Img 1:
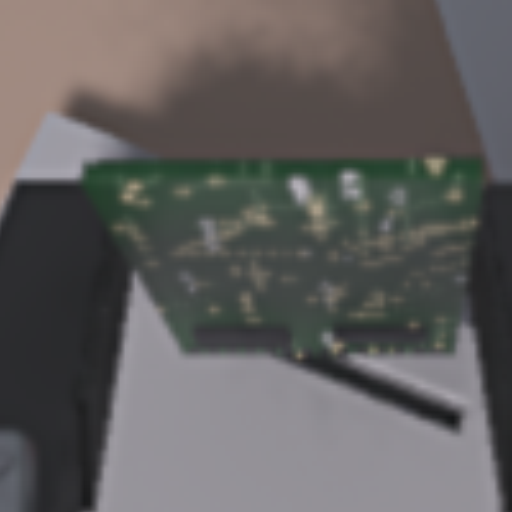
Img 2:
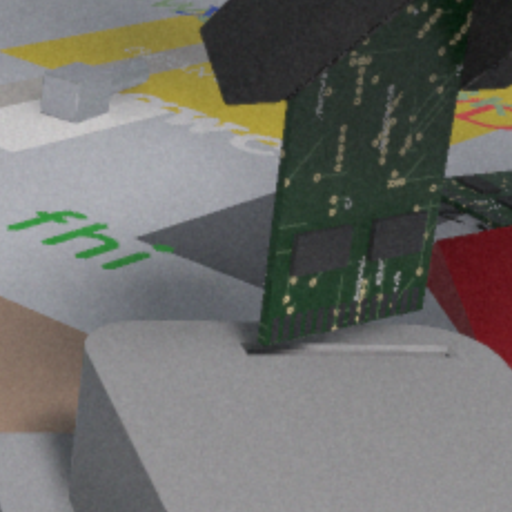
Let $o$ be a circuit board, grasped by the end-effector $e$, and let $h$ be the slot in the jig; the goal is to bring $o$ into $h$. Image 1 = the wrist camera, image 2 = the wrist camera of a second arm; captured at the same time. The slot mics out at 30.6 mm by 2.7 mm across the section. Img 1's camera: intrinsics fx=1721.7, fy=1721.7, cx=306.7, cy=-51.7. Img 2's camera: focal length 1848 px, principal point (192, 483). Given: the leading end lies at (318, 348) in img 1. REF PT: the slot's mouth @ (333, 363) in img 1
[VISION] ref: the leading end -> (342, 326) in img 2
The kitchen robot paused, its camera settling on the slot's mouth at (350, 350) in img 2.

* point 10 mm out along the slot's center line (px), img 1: (332, 347)
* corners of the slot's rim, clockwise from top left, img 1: (211, 299), (467, 406), (458, 429), (201, 321)
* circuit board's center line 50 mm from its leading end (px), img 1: (293, 230)
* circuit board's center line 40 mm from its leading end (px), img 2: (383, 43)
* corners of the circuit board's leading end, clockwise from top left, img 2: (257, 342), (414, 306), (422, 310), (264, 346)
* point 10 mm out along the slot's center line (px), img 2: (363, 284)
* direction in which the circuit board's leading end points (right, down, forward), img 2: [-0.10, 0.88, 0.47]
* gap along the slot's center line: 3.5 mm
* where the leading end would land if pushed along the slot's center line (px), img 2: (337, 349)
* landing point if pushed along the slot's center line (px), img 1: (319, 353)

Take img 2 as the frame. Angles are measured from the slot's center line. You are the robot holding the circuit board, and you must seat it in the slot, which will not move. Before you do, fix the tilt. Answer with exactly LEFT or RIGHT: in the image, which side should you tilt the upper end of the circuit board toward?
RIGHT

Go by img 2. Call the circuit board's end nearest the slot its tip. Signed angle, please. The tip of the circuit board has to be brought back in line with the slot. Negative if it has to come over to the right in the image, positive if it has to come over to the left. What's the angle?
2°

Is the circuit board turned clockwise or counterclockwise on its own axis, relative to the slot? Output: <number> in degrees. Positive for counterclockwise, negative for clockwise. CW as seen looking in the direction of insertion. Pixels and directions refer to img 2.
22
